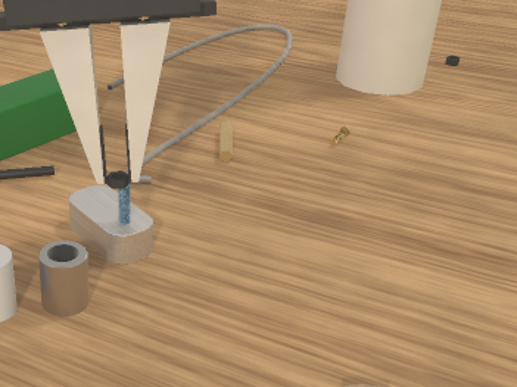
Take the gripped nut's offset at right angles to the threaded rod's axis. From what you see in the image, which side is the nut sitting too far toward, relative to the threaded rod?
The left
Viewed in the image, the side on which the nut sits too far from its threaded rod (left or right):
Left
